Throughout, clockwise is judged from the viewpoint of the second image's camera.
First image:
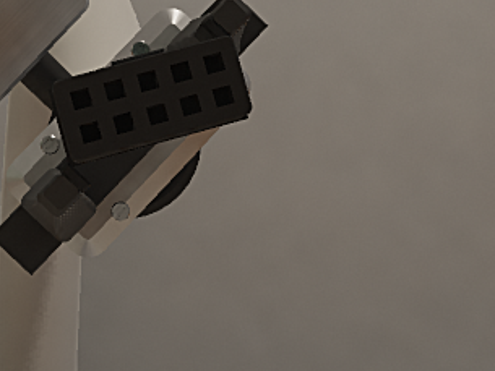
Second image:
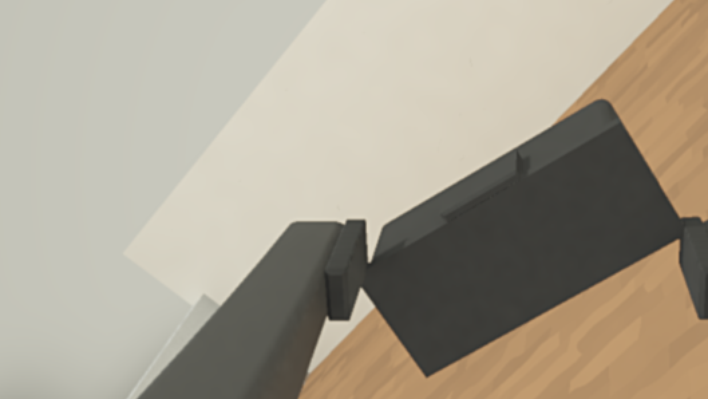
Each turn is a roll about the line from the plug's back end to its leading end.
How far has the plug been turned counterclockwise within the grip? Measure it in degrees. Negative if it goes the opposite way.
31.1

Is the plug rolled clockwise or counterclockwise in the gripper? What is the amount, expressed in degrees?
Counterclockwise, 31.1°
